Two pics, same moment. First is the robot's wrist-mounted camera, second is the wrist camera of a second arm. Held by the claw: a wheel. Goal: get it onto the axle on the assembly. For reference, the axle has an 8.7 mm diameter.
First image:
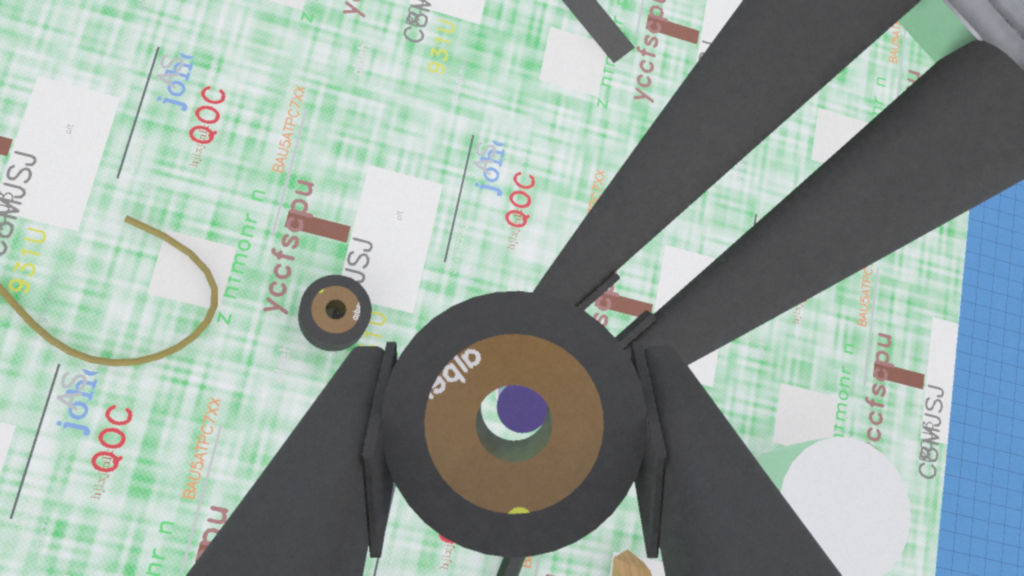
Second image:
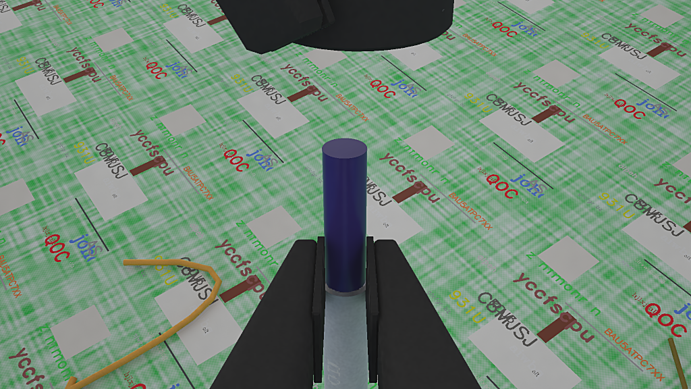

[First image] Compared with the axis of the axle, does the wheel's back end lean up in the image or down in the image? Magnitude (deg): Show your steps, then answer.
Leading end at (514,407)
20 mm back along its center line: (514,422)
If it were straight, that would be at (514,422)
The difference has a component of 0.0 px down in the image
At about 8.15 px/mm, that's 0.0 / 8.15 = 0.0 mm
Its back end leans asin(0.0 / 20) = 0° that way
Answer: 0 degrees
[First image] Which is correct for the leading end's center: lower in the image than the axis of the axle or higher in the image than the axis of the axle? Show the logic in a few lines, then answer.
Leading end at (514,407), axle at (522,407)
Gap along the axis ≈ 24.5 mm
Pushed straight on, it lands at (514,394)
Its miss has a component of 13.1 px up in the image
Scale that way ≈ 6.04 px/mm
Offset = 13.1 / 6.04 = 2.2 mm
Answer: Higher
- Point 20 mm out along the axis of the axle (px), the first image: (523,419)
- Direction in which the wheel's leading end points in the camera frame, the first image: [0.00, 0.02, 1.00]
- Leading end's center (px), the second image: (358,22)
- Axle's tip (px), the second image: (344,148)
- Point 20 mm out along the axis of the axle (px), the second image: (343,46)
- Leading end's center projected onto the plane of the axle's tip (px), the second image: (358,148)
